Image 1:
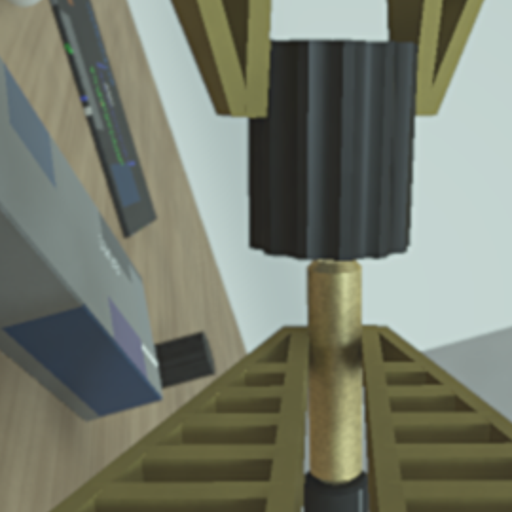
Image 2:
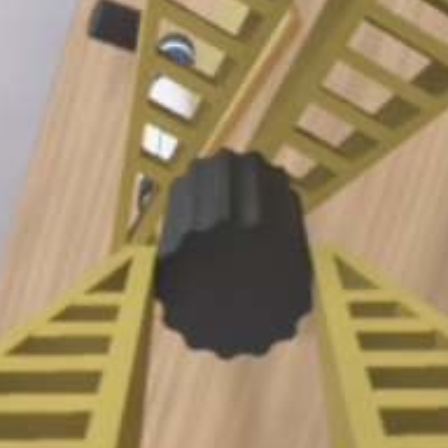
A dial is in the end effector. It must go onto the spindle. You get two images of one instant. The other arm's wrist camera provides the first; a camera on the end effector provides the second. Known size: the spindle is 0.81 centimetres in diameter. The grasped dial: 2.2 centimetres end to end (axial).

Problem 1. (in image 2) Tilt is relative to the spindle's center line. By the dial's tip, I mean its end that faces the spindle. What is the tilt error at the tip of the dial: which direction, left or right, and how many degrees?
Right, 1.7°
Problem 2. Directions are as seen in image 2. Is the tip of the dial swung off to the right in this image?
Yes.
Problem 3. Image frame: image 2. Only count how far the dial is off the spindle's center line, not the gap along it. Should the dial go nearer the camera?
No
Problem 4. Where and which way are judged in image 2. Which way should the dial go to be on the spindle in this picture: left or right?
left
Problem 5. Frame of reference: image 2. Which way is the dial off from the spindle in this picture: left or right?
right
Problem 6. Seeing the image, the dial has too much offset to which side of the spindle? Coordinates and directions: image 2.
The right
